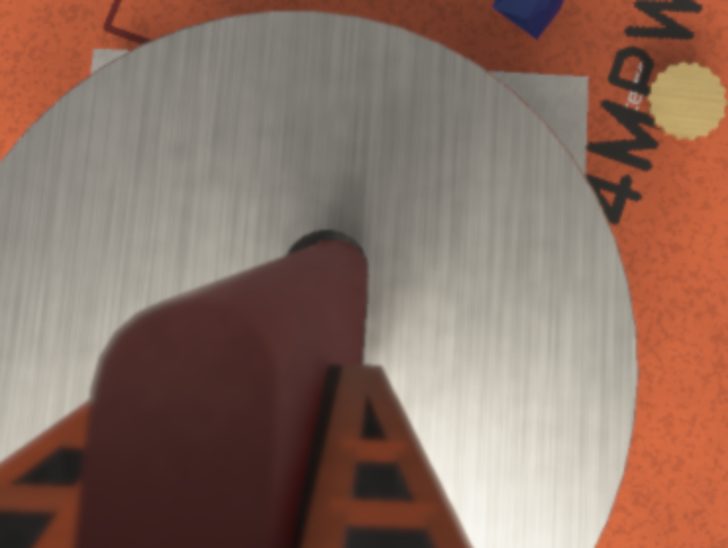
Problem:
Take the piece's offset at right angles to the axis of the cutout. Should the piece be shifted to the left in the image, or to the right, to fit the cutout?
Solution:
It should be shifted to the left.

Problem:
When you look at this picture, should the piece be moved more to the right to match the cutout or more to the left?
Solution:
left
